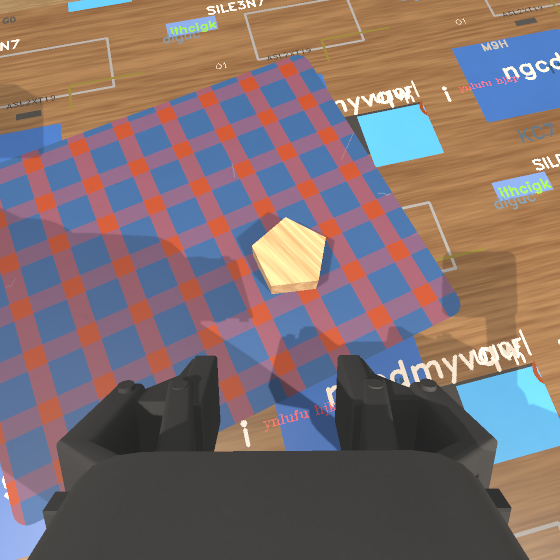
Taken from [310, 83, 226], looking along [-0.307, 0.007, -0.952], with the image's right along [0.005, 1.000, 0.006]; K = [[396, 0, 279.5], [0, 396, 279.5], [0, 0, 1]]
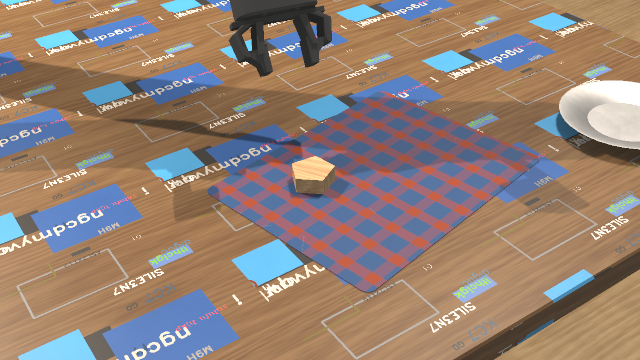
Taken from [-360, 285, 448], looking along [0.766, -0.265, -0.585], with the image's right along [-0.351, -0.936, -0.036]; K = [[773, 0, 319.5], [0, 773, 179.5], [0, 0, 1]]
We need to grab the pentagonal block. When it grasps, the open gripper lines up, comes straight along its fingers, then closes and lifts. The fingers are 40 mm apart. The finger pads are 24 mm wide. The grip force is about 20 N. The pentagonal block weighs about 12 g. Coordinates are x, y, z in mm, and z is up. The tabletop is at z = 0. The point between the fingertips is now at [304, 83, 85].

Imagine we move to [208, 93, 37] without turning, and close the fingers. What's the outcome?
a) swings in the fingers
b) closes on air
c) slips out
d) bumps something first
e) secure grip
b

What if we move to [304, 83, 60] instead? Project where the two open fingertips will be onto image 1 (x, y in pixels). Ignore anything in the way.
[228, 392] and [327, 392]

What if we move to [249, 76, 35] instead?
[224, 281] and [303, 281]

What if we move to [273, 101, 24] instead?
[274, 332] and [352, 331]

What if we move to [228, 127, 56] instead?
[328, 224] and [412, 224]

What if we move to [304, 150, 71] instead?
[403, 390] and [508, 390]

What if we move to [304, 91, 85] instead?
[244, 389] and [360, 389]

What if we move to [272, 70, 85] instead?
[188, 299] and [297, 298]
